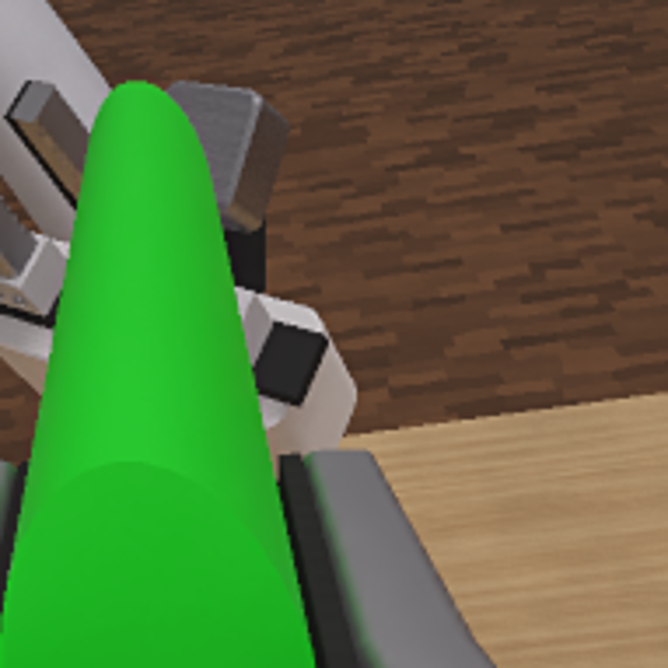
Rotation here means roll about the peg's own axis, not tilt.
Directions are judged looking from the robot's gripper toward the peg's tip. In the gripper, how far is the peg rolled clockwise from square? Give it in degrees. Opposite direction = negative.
-9
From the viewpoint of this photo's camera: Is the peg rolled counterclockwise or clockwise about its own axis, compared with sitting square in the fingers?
Counterclockwise
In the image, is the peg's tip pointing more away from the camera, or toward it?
Away
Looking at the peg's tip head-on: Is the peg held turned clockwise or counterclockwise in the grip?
Clockwise
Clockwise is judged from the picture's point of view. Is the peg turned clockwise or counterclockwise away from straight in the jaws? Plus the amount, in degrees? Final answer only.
Counterclockwise, 9 deg
